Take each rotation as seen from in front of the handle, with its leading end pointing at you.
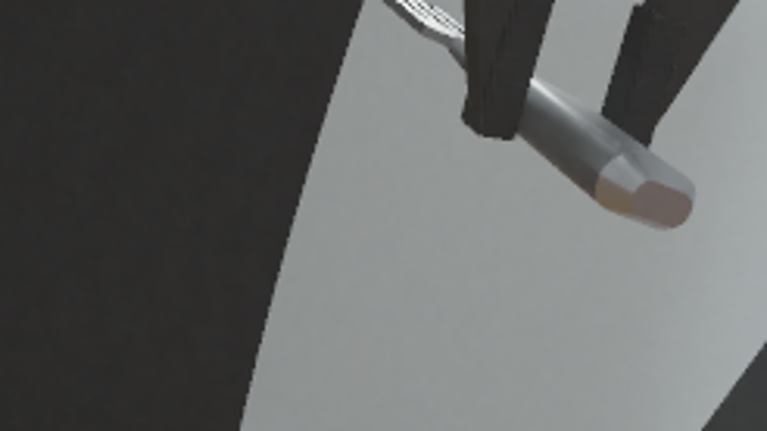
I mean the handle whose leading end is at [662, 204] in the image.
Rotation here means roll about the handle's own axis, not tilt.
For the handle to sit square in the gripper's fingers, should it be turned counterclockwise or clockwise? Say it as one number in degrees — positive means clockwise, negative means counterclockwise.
-12
